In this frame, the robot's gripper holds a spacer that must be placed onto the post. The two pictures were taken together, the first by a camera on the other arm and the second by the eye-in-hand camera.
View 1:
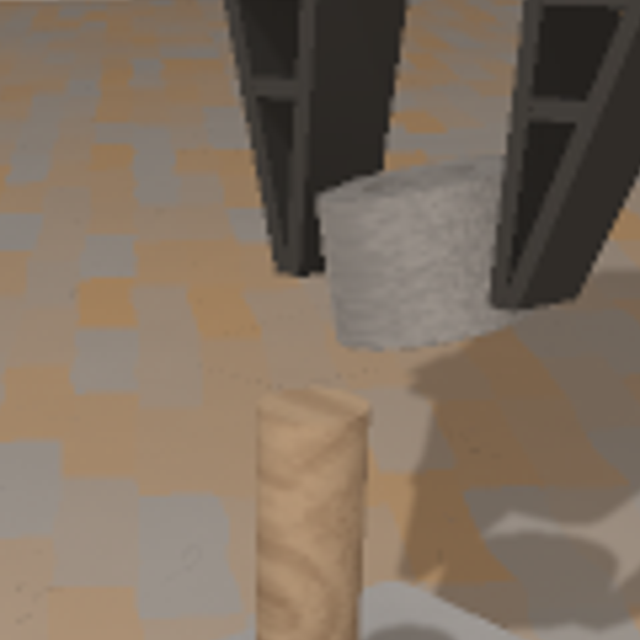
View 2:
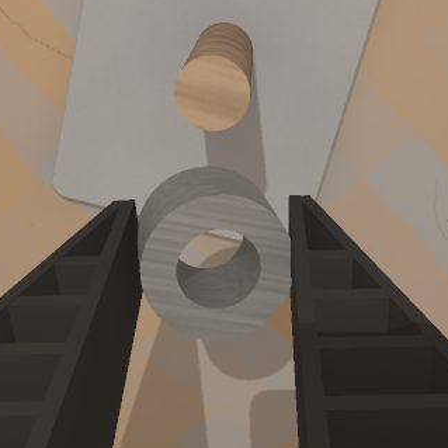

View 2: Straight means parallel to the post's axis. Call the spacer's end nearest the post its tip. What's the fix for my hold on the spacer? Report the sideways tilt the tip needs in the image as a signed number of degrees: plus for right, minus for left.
10°

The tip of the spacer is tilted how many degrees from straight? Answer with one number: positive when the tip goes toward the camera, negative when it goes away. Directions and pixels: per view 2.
-4°

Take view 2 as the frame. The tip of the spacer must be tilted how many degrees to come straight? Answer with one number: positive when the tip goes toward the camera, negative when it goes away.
+4°

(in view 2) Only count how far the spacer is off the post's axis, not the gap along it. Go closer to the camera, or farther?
Closer.
